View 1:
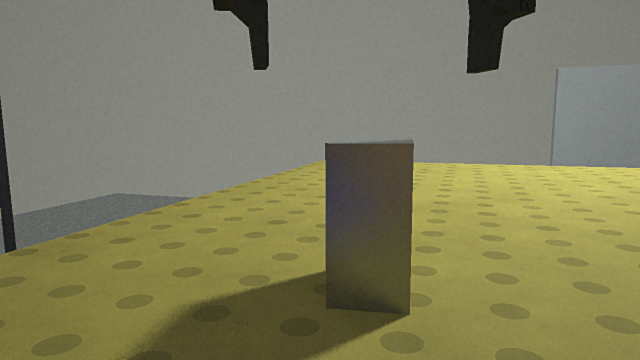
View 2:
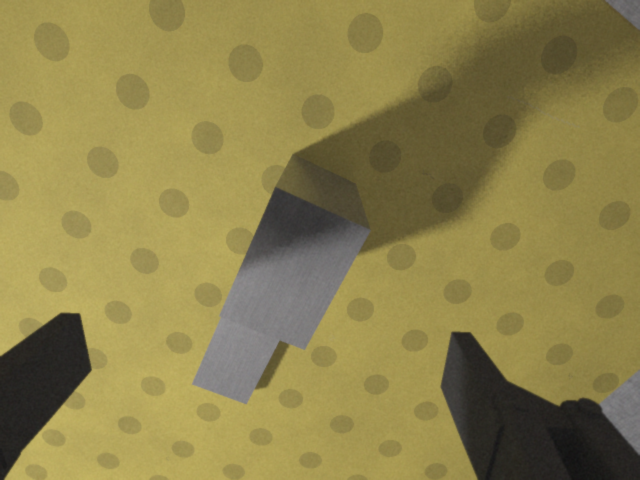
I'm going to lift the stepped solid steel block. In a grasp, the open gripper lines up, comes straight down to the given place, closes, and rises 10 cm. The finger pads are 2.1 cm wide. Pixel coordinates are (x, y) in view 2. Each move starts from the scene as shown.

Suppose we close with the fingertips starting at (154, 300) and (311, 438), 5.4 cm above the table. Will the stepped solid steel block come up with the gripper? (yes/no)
no

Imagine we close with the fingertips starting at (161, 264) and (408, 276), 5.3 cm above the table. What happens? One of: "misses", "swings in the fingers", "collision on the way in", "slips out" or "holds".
swings in the fingers

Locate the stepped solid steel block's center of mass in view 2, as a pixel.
(284, 263)
